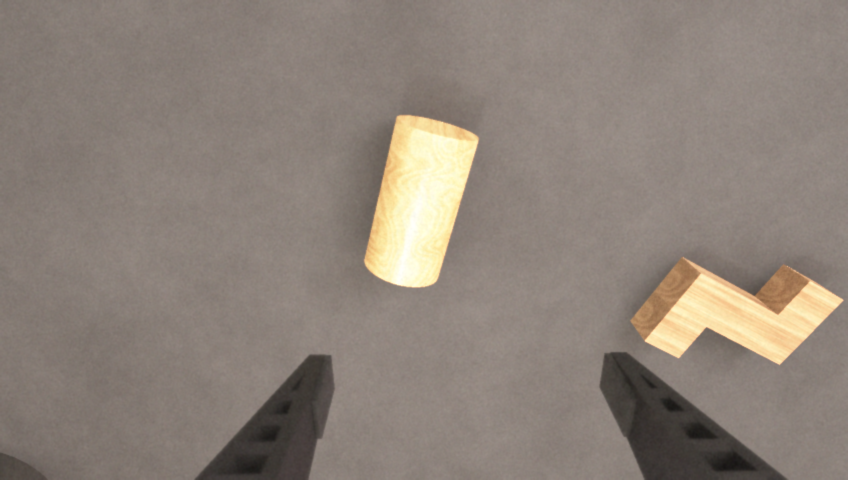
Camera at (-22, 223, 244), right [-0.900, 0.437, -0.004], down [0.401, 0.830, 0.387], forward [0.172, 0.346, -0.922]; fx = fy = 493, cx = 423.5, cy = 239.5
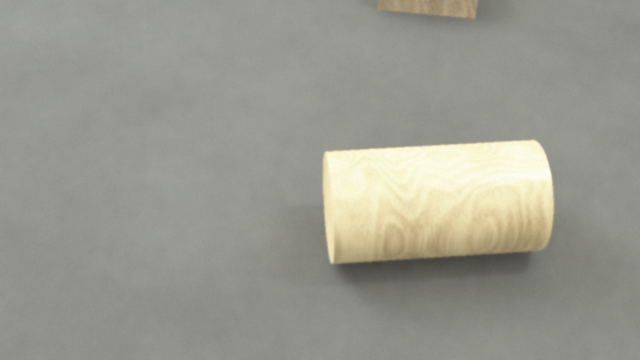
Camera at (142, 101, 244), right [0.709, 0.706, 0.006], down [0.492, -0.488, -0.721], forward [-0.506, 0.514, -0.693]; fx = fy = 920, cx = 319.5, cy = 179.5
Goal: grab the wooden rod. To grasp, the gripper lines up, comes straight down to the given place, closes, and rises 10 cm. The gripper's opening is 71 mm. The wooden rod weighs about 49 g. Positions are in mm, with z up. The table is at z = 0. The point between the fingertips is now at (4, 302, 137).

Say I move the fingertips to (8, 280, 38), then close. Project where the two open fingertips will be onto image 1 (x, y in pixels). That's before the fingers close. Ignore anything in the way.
(340, 194) and (503, 192)

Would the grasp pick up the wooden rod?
No
